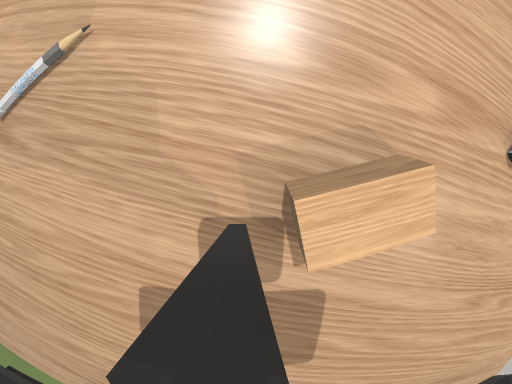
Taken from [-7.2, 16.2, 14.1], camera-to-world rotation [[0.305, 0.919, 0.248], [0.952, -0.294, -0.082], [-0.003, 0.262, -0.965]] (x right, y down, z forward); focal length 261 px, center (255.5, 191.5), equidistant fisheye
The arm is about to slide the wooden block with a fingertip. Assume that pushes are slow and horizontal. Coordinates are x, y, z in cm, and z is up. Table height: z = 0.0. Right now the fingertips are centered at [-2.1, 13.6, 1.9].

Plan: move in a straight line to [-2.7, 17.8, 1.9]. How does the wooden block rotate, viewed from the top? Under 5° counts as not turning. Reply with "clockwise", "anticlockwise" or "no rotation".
clockwise

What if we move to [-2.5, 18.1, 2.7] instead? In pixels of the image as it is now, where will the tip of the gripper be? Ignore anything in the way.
[324, 209]

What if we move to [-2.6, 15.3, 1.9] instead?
[267, 217]
